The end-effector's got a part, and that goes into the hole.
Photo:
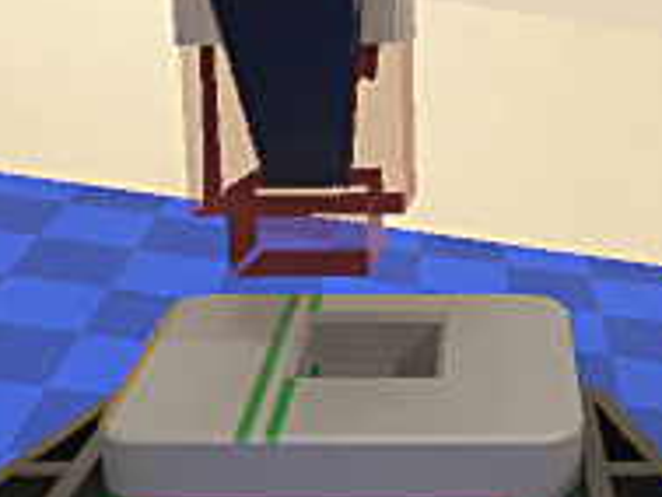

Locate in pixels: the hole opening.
x=369, y=342
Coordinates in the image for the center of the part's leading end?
x=311, y=262
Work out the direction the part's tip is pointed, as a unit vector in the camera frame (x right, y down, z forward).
[0.01, 0.98, 0.19]
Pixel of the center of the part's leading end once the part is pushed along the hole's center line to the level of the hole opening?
x=315, y=345
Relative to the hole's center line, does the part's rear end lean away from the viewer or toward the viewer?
Away
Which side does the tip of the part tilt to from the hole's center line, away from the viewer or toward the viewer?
Toward
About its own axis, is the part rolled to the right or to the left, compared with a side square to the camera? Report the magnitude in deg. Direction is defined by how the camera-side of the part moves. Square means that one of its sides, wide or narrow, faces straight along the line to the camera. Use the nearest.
Left, 10 degrees
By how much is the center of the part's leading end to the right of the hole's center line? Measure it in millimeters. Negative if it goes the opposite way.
-6
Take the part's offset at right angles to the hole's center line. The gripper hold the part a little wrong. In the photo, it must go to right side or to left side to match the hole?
Right side
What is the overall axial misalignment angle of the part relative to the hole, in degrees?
9 degrees
